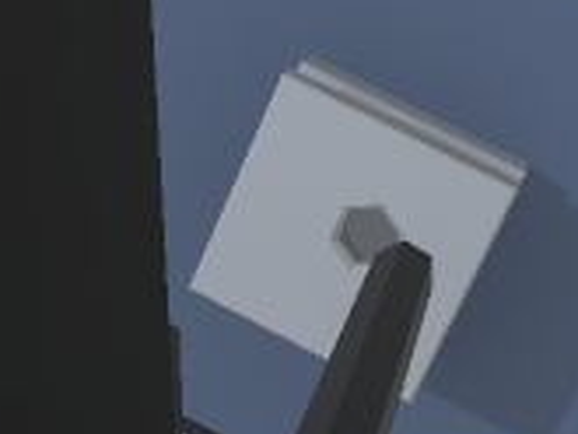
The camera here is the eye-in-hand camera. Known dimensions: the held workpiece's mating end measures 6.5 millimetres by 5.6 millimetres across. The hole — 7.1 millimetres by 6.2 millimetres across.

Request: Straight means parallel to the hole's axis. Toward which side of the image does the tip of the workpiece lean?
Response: Left

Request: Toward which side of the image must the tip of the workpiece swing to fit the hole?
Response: Right

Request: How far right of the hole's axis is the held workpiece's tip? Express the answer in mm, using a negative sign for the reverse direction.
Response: 7.1

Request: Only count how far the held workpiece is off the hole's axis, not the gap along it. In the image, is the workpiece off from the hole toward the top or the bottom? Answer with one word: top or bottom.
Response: top

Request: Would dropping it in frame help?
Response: Yes

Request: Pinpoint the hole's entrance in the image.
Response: x=367, y=239

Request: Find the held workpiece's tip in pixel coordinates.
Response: x=404, y=269

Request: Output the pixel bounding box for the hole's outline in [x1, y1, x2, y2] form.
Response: [337, 211, 397, 266]

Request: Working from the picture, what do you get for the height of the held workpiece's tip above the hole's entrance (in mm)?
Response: 15.4 mm

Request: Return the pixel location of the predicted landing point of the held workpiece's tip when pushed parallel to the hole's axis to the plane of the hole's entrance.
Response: x=431, y=221

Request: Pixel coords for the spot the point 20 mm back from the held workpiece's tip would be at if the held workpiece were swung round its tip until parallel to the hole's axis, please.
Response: x=358, y=350
